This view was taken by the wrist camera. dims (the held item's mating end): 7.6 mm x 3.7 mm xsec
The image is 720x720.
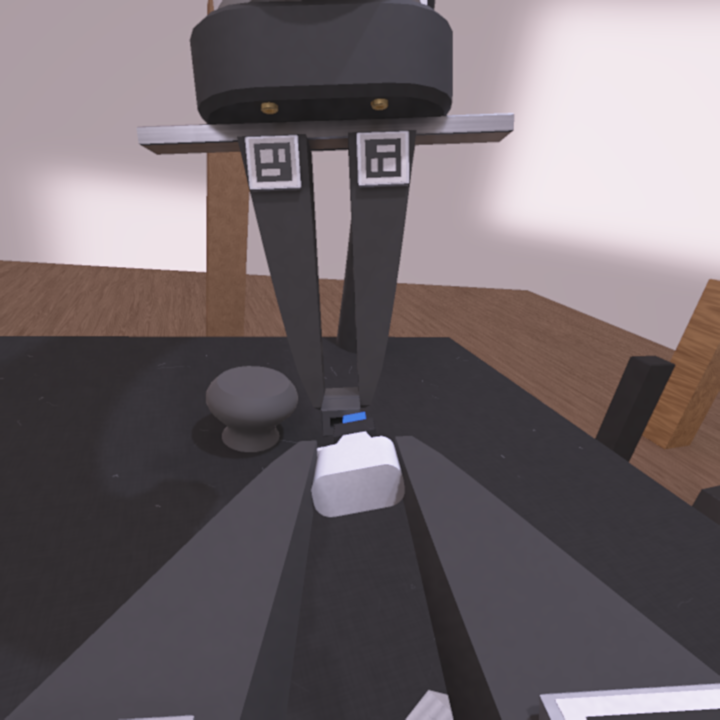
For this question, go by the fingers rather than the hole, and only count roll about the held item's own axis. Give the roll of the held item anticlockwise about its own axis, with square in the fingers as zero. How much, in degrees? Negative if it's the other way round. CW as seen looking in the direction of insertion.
8
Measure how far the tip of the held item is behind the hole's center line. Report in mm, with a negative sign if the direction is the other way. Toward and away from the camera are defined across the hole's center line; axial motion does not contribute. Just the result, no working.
-2
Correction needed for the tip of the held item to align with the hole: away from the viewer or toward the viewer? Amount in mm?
2 mm away
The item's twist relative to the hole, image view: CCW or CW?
CCW
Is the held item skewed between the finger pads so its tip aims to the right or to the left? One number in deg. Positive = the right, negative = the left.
0
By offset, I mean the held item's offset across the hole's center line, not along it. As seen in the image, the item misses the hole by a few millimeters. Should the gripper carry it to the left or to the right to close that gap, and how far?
To the left, 5 mm
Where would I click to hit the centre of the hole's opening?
(341, 422)
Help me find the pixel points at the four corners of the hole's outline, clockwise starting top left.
(329, 417), (352, 416), (352, 427), (330, 428)
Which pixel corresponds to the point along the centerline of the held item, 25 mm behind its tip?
(356, 444)
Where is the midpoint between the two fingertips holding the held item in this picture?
(356, 455)
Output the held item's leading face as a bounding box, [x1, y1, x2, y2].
[343, 411, 366, 425]
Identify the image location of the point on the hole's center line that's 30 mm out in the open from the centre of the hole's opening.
(339, 455)
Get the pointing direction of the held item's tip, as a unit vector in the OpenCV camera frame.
[-0.03, -0.17, 0.99]
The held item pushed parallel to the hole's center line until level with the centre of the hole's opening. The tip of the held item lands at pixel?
(354, 418)
